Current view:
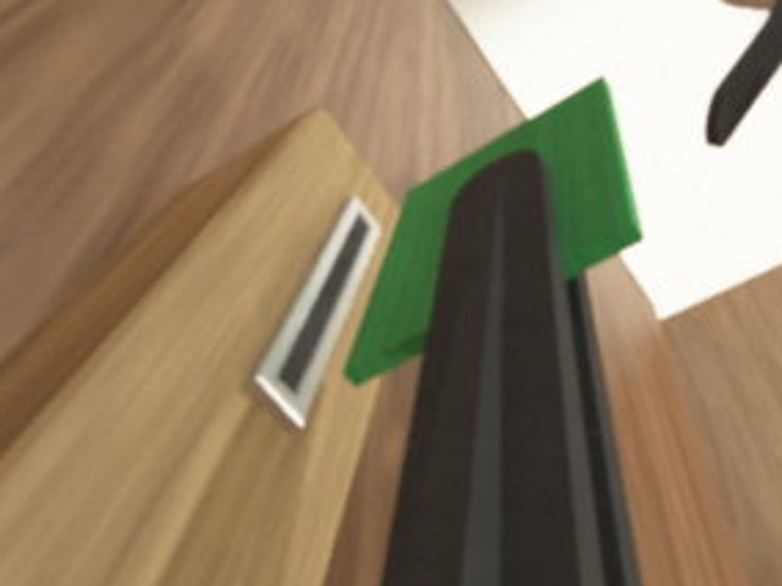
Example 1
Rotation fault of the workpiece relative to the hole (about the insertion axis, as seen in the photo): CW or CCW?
CCW
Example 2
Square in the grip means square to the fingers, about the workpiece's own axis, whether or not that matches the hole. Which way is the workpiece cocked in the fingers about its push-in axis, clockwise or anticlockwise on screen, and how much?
clockwise, 1.9°
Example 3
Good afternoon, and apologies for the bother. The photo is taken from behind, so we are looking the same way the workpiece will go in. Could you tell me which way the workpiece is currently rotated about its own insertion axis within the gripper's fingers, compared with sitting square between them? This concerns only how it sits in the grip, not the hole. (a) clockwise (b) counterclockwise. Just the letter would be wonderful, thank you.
a
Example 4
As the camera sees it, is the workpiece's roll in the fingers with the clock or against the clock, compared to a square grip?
with the clock
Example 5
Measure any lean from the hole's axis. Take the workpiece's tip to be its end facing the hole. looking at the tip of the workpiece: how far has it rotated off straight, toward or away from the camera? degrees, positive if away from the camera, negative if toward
+3.9°
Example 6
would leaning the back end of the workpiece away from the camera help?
yes
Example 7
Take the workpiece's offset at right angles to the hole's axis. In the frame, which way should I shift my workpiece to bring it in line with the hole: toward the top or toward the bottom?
top
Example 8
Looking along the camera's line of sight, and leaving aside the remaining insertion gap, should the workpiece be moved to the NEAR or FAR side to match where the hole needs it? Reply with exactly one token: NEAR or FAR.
FAR
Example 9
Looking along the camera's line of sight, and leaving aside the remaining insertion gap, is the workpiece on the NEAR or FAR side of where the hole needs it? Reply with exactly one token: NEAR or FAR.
NEAR
